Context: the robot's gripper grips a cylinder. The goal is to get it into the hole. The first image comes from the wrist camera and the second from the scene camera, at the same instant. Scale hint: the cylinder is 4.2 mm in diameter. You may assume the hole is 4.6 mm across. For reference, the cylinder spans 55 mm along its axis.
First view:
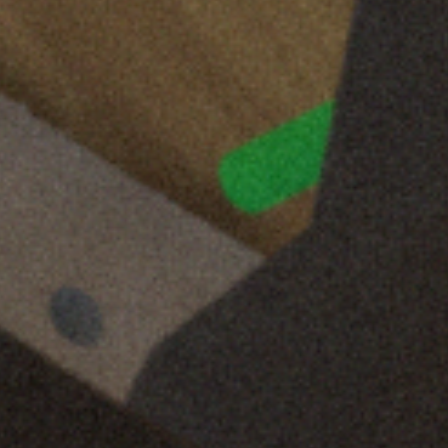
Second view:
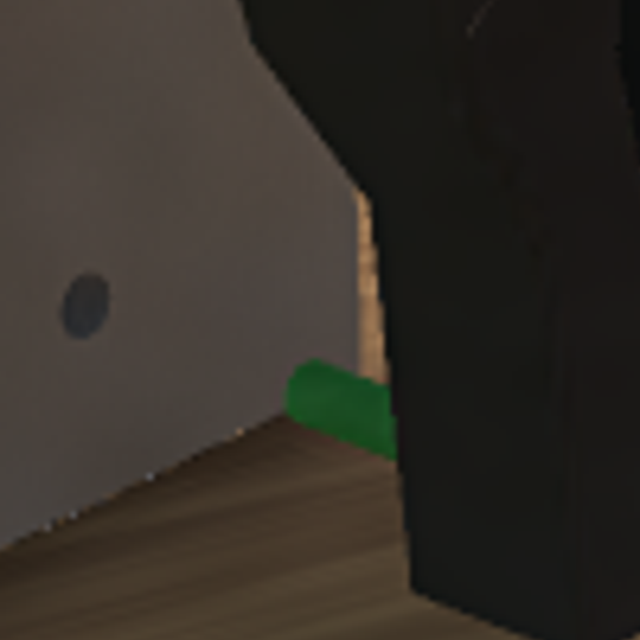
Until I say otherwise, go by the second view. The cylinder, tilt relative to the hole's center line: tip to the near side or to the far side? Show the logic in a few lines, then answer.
Tip at (302, 389)
10 mm back along its center line: (413, 432)
If it were straight, that would be at (424, 426)
The difference has a component of 8.2 px to the near side
At about 9.71 px/mm, that's 8.2 / 9.71 = 0.8 mm
Its back end leans asin(0.8 / 10) = 5° that way, so its tip points to the far side
Answer: far side
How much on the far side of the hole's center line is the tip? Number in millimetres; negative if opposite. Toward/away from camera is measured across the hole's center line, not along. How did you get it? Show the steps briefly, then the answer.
The second view: tip at (302, 389), hole at (86, 305)
The first view: tip at (237, 185), hole at (77, 316)
Let g be the gap along the axis, d the offset away from the second view's camera, and s the offset downward in the second view
s ≈ 1.0 mm
In the second view it looks 14.5 mm out along the axis: 0.75 g + 0.67 d = 14.5
In the first view it looks -2.0 mm across the axis (down is positive): -0.99 d - 0.12 s = -2.0
Solving: g = 17.6 mm, d = 1.9 mm
Answer: +1.9
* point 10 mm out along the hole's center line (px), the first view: (169, 263)
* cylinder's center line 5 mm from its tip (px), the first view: (296, 156)
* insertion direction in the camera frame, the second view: [-0.77, -0.28, 0.57]
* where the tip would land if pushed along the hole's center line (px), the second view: (99, 326)
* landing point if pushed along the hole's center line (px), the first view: (68, 288)
